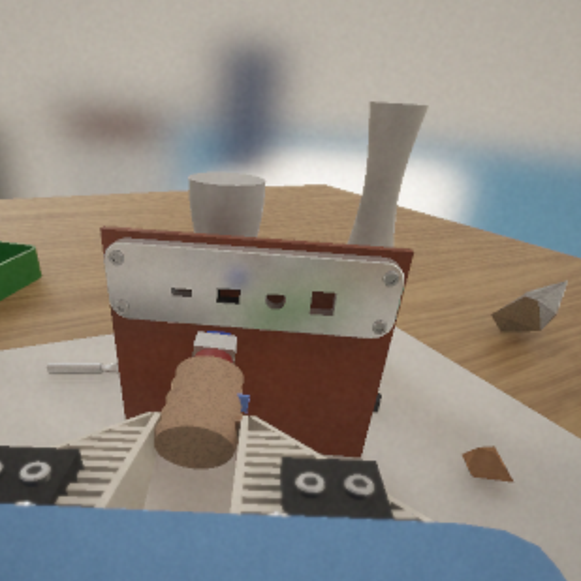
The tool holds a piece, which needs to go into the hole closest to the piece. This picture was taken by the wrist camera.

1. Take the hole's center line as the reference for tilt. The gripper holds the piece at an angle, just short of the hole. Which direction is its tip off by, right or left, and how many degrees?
Left, 2 degrees
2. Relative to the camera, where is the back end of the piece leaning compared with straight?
Toward the camera
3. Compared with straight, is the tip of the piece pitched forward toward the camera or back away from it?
The tip is pitched back away from the camera.
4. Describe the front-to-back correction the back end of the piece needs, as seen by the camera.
Leaning away from the camera
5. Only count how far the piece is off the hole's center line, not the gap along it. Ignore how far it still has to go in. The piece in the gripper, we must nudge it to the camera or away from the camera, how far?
To the camera, 3.7 mm.
